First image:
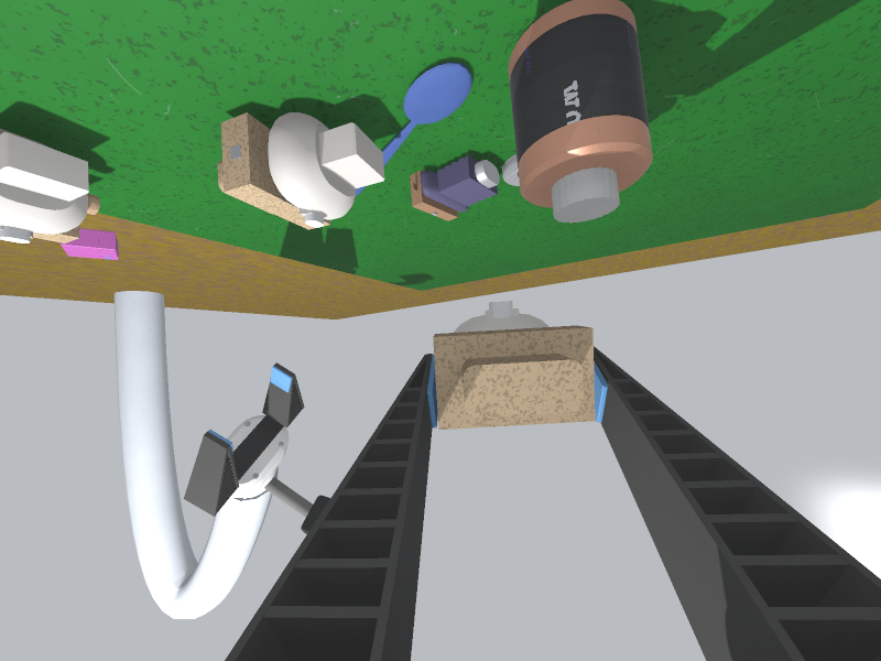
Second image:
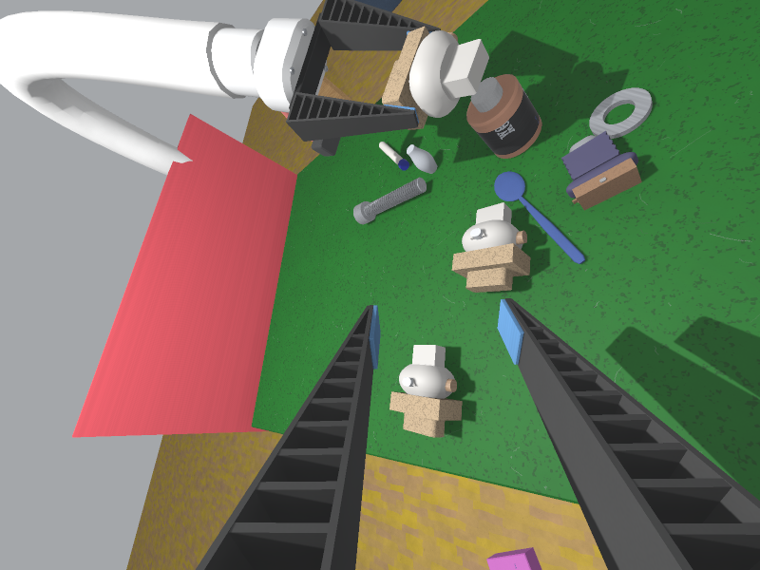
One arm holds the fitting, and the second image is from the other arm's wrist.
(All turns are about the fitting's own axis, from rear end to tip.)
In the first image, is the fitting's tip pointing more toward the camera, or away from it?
Away
